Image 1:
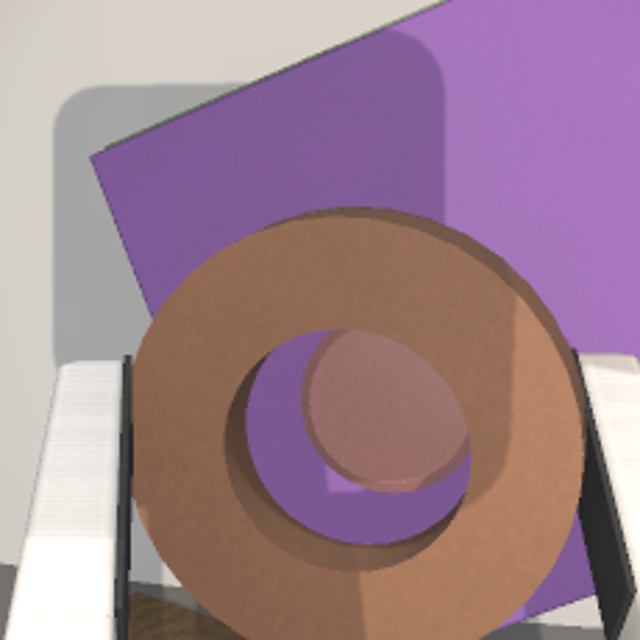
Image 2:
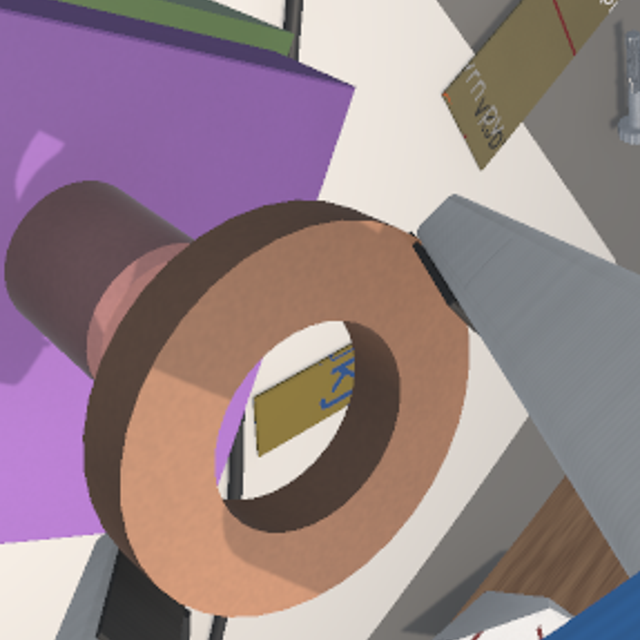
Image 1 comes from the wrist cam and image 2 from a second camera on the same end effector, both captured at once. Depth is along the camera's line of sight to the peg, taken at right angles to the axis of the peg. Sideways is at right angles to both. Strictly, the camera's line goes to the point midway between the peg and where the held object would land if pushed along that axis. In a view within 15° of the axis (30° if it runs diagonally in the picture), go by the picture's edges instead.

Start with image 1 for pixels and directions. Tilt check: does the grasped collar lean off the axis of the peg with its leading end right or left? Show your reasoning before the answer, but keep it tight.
Leading end at [361, 431]
10 mm back along its center line: [337, 463]
If it were straight, that would be at [344, 449]
The difference has a component of 6.6 px left
At about 11.89 px/mm, that's 6.6 / 11.89 = 0.6 mm
Its back end leans asin(0.6 / 10) = 3° that way, so its leading end points right
So: right

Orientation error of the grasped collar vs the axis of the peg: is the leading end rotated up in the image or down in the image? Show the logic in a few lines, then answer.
Leading end at [361, 431]
10 mm back along its center line: [337, 463]
If it were straight, that would be at [344, 449]
The difference has a component of 14.3 px down in the image
At about 11.87 px/mm, that's 14.3 / 11.87 = 1.2 mm
Its back end leans asin(1.2 / 10) = 7° that way, so its leading end points up in the image
So: up

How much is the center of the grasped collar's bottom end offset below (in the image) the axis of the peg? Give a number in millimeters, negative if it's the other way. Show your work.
Leading end at [361, 431], peg at [390, 402]
Gap along the axis ≈ 16.8 mm
Pushed straight on, it lands at [386, 404]
Its miss has a component of 2.5 px down in the image
Scale that way ≈ 9.86 px/mm
Offset = 2.5 / 9.86 = 0.3 mm
So: 0.3
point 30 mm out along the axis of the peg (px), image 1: [343, 453]
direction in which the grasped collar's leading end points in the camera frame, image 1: [0.31, -0.14, 0.94]
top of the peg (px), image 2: [168, 329]
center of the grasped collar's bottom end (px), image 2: [268, 400]
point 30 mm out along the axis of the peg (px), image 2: [359, 475]
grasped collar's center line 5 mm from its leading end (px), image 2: [299, 421]
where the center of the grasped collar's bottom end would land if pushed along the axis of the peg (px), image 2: [169, 324]

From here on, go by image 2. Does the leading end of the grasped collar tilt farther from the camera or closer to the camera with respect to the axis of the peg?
farther

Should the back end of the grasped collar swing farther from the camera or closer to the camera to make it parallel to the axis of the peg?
farther
